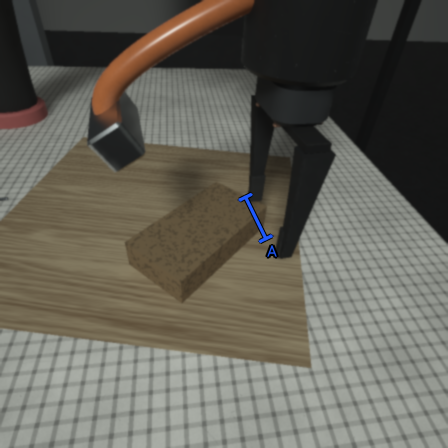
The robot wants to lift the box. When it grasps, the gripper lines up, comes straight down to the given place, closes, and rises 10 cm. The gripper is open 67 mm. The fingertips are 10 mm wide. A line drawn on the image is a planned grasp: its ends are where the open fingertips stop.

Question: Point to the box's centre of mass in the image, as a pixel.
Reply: (201, 233)

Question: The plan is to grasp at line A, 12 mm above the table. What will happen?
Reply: It slips out as the fingers close.
